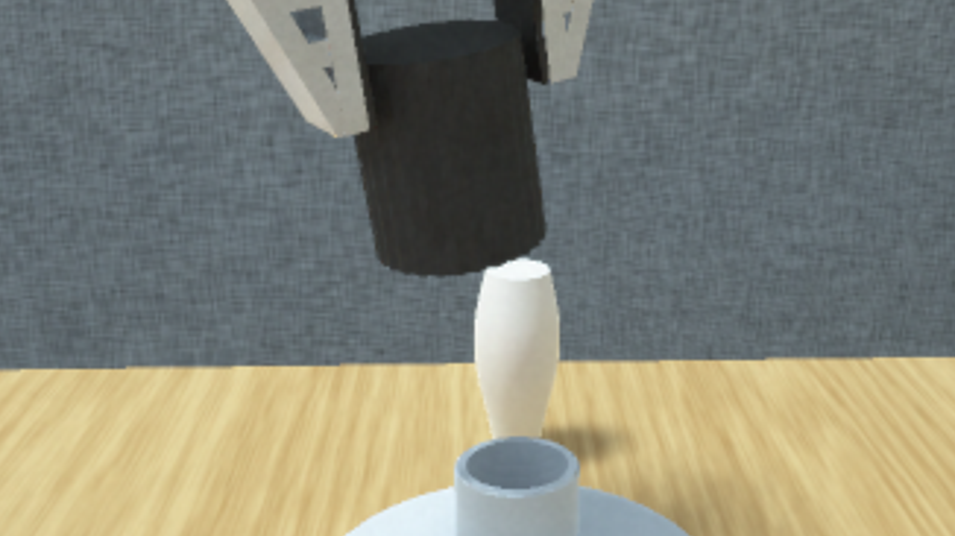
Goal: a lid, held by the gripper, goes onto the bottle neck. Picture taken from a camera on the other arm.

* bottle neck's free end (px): (517, 463)
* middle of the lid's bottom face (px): (462, 241)
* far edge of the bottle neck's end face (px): (516, 435)
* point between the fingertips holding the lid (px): (445, 98)
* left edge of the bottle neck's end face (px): (454, 465)
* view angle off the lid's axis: 68.4 deg
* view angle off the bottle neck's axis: 61.8 deg
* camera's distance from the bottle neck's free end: 18.0 cm
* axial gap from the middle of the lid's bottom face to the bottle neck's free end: 30.3 mm
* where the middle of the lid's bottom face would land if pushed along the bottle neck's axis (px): (463, 418)

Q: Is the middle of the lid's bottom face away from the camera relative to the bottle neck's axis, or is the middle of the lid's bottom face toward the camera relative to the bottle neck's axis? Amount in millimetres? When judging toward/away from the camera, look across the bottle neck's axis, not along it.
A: away, 15.8 mm

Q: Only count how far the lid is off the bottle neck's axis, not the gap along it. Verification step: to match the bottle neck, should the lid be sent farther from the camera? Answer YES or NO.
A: NO

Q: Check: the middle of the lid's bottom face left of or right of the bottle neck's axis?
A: left

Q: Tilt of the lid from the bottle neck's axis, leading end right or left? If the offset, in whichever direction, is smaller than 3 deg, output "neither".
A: right

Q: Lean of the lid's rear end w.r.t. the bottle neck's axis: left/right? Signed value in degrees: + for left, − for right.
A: +7.9

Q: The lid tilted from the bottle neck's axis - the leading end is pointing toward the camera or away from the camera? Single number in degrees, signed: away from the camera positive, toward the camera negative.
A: +4.6

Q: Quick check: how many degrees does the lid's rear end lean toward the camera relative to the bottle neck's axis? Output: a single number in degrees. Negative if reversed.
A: +4.6
